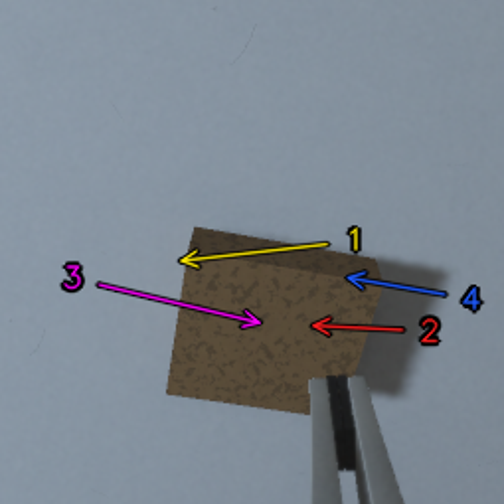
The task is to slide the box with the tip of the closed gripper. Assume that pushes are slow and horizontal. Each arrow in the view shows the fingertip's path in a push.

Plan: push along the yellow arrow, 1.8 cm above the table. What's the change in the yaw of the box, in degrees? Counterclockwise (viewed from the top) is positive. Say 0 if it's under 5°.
13
